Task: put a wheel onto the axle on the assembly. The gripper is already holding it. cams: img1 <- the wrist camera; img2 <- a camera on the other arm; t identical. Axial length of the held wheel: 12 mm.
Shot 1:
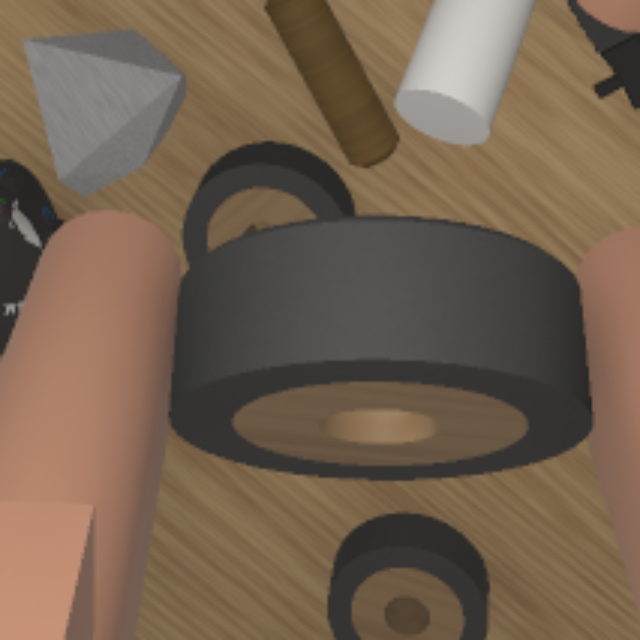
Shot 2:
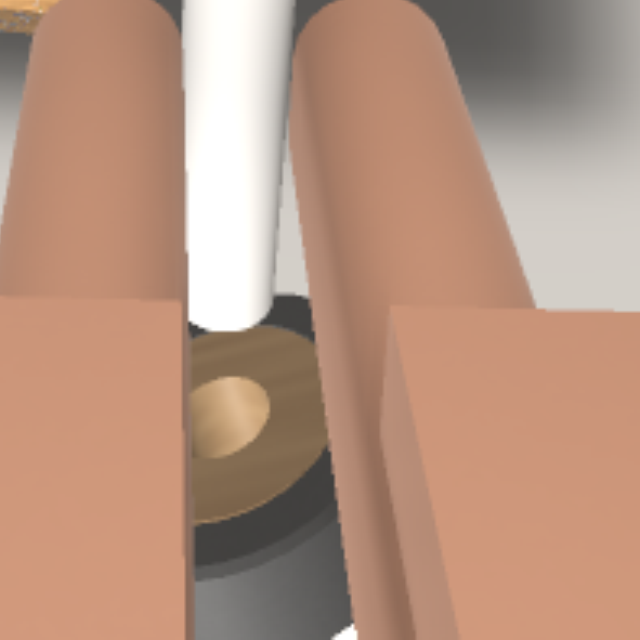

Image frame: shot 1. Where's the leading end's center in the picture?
x=378, y=291

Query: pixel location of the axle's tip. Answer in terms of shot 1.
x=441, y=117

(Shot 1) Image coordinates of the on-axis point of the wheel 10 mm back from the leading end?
x=379, y=403

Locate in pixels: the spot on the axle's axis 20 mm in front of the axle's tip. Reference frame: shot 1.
x=370, y=304

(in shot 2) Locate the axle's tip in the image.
x=222, y=291

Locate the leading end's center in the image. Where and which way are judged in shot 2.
x=219, y=416

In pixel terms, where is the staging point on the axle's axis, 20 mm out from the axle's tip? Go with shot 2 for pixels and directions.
x=214, y=441

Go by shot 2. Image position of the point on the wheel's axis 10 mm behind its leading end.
x=248, y=492

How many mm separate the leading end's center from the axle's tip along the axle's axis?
18.1 mm

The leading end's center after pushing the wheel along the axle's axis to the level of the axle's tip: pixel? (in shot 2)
x=227, y=280

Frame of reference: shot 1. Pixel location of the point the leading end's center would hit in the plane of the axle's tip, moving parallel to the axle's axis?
x=441, y=124

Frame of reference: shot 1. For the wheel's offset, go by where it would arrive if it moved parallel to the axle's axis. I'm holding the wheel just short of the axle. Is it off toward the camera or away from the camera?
It's off away from the camera.

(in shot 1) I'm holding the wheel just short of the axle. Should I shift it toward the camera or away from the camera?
I should shift it toward the camera.

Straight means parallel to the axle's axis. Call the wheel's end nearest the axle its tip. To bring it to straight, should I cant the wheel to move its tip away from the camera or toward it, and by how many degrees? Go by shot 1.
Tip toward the camera, 3°

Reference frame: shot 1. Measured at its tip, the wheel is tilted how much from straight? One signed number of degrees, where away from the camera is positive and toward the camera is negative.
+3°

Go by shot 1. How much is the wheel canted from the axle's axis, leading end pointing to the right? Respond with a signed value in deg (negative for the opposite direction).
-20

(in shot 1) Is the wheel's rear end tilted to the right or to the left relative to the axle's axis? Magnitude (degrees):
Right, 20°
